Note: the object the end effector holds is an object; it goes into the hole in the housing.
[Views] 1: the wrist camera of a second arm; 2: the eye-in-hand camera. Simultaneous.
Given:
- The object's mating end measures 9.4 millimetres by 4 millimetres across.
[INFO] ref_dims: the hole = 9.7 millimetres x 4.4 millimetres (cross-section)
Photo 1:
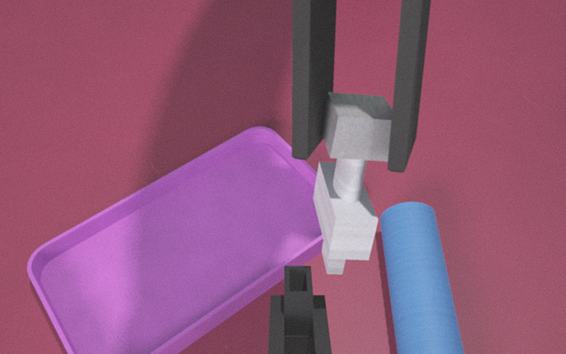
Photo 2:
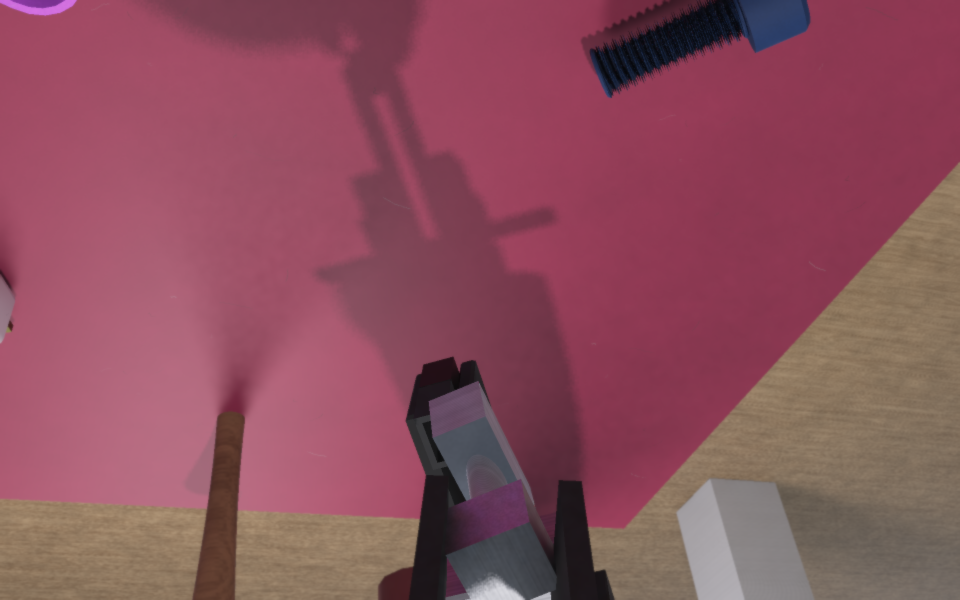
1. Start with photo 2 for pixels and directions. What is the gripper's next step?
Tilt the object's tail end 8° to the left and 2° toward the viewer, pivoting on its tip. Roll it 5° clockwise, as seen from its tail end. Move the object 6 mm to the left and 8 mm away from the viewer. Then slide it straight in.

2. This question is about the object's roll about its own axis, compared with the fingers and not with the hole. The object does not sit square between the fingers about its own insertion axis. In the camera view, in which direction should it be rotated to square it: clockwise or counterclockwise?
Clockwise
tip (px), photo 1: [331, 262]
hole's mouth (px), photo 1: [298, 279]
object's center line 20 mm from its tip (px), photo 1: [344, 198]
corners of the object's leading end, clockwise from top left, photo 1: [321, 252], [335, 252], [341, 274], [327, 273]
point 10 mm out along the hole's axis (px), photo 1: [298, 245]
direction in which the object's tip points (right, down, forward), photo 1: [-0.11, 0.87, 0.48]
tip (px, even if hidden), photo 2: [474, 411]
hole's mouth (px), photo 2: [440, 440]
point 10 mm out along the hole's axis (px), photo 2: [436, 468]
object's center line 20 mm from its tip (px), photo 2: [486, 473]
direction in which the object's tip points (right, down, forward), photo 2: [-0.11, -0.43, 0.90]
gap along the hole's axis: 1 mm
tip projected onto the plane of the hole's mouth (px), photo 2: [474, 407]
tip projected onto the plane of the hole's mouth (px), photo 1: [331, 267]

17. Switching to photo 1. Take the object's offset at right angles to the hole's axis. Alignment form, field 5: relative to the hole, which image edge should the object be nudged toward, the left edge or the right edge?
Left edge

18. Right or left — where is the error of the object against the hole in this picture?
Right
